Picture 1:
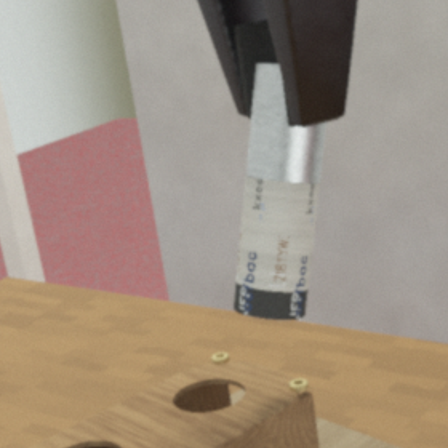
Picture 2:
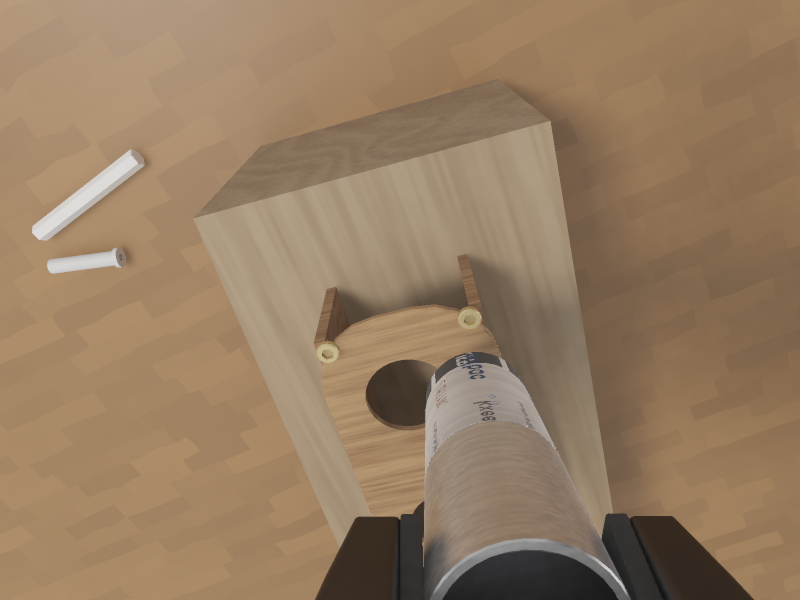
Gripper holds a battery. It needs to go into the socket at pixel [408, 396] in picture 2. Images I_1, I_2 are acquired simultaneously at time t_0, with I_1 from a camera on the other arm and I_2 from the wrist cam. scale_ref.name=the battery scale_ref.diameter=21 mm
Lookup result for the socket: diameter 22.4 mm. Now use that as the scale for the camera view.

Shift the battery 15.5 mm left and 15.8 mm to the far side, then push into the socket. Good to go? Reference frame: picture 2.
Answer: Not yet. Swing the battery's rear end 17° to the far side, pivoting on its tip. Then make that move, and guide it straight in.
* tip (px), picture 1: [269, 313]
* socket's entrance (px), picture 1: [209, 395]
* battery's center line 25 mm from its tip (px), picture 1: [277, 227]
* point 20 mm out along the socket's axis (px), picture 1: [199, 335]
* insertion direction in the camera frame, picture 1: [0.14, 0.92, 0.38]
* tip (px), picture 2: [475, 399]
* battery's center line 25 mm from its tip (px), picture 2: [486, 448]
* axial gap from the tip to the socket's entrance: 26.0 mm
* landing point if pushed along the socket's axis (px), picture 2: [463, 338]
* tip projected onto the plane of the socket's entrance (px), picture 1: [280, 392]
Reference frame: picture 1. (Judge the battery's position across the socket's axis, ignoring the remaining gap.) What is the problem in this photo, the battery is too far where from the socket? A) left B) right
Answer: B
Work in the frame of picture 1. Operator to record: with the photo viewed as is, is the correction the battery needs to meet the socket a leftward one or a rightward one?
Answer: Leftward
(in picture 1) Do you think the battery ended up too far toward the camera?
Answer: Yes
